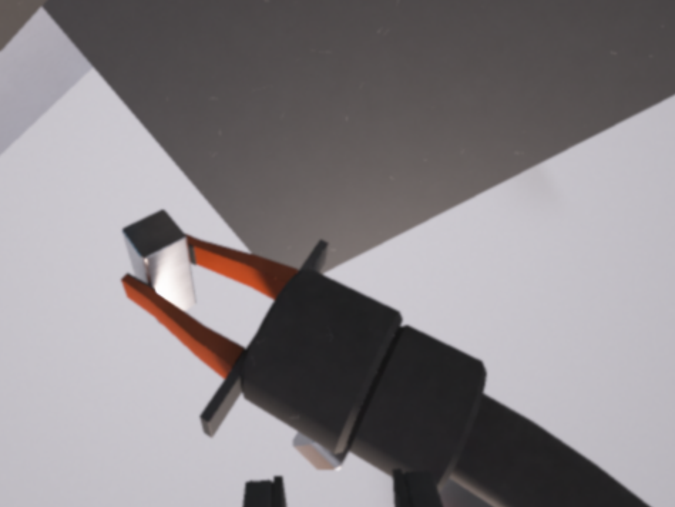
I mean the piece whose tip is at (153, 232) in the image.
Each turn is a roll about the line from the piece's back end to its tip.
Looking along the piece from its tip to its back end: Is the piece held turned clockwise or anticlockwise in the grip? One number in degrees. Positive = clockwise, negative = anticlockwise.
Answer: 22
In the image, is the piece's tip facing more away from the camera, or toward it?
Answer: toward
